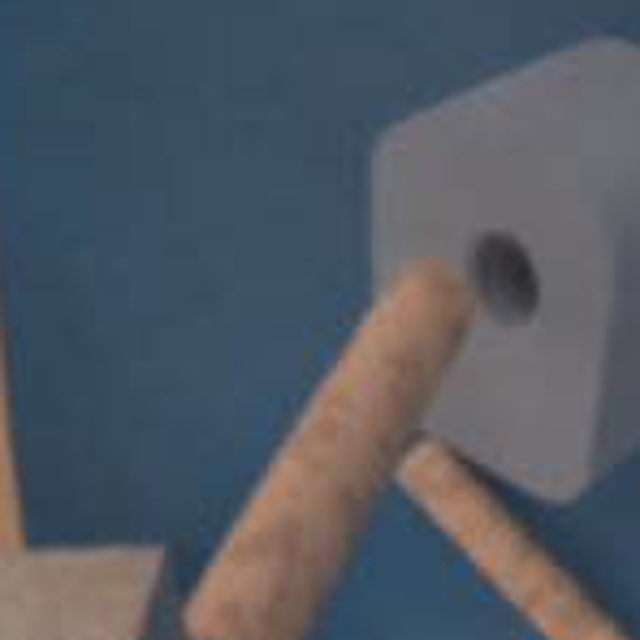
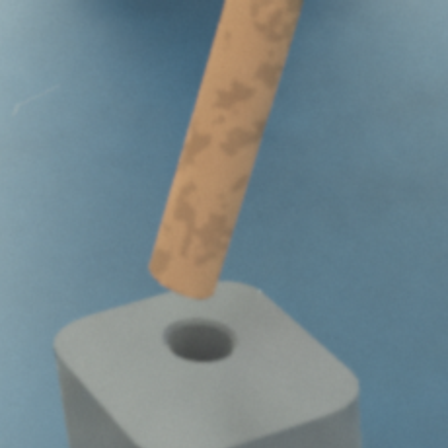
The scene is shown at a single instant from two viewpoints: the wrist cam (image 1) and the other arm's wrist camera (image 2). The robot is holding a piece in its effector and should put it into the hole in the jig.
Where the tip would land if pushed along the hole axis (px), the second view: (186, 337)
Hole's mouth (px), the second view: (200, 339)
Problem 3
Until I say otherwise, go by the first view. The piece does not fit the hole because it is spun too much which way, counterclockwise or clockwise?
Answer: counterclockwise
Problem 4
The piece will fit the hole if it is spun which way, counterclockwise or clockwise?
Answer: clockwise
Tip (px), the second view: (180, 282)
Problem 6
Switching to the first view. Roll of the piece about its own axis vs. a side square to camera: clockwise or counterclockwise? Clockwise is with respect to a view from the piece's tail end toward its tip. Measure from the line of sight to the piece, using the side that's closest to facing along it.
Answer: Counterclockwise
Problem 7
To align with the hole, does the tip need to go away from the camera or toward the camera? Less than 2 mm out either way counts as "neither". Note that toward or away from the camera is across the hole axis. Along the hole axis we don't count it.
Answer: neither
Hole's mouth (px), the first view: (500, 284)
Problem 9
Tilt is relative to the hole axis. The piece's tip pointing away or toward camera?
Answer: away
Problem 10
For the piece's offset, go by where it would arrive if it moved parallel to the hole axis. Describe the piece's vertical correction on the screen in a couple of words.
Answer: Move it down
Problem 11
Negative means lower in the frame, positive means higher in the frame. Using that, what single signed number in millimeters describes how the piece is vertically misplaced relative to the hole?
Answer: +1.5 mm
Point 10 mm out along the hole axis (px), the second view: (190, 246)
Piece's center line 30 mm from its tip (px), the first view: (248, 621)
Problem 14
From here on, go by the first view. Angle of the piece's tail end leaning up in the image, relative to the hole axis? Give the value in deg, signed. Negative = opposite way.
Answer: -17
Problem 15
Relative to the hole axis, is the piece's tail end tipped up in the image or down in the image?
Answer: Down
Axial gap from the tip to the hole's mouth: 5.9 mm
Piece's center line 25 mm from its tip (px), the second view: (256, 28)
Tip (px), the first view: (434, 301)
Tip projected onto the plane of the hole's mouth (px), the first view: (491, 266)
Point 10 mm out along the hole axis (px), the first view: (404, 345)
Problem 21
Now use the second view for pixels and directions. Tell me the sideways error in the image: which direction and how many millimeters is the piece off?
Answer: Left, 1.3 mm
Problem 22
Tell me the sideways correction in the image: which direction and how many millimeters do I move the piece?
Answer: Right, 1.3 mm
